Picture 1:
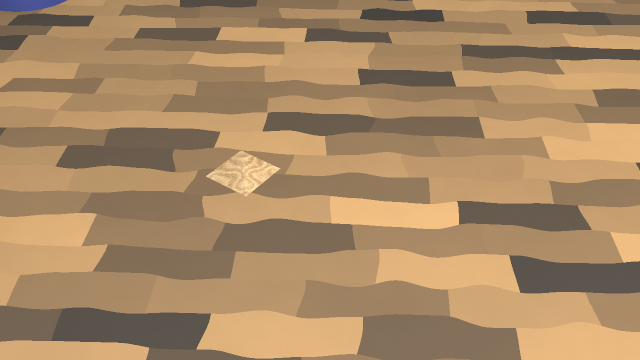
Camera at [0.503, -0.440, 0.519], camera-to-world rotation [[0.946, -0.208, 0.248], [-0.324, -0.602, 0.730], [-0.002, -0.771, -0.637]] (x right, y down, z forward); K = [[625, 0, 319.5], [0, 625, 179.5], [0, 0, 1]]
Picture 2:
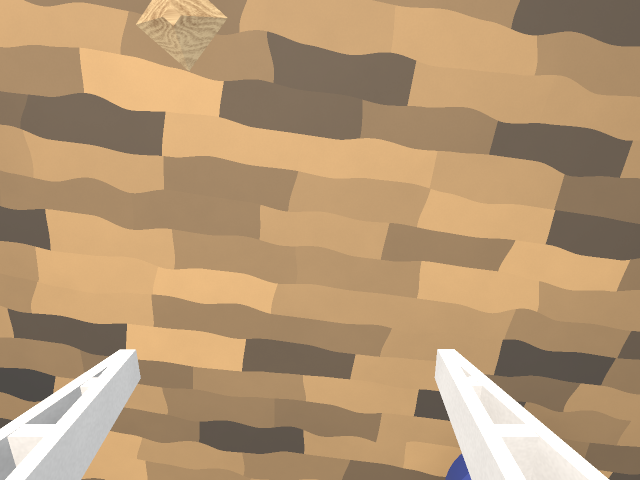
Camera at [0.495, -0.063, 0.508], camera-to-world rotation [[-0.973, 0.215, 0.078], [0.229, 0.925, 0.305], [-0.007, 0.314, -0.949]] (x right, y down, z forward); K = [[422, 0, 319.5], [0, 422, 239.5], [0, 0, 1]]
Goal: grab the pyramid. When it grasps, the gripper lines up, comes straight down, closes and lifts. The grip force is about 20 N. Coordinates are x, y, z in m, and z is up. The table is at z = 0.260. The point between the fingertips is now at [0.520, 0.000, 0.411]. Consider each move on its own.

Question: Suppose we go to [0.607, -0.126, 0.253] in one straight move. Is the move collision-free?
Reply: No

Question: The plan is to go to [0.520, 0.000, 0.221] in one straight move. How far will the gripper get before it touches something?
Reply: About 0.152 m

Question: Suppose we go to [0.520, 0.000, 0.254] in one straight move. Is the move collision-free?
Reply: No.
